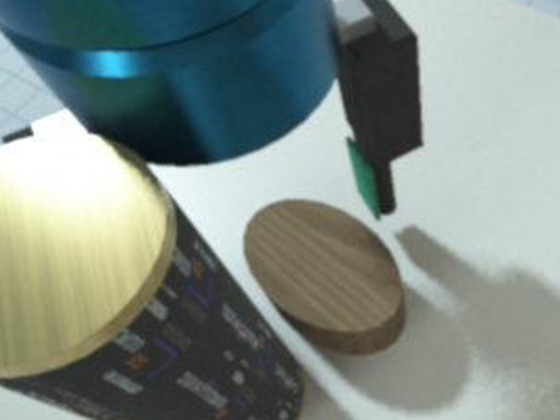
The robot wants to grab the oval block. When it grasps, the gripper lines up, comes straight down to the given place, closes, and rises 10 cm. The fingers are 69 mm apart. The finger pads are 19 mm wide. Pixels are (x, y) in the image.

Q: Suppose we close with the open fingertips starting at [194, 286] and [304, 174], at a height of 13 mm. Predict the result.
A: It slips out as the fingers close.
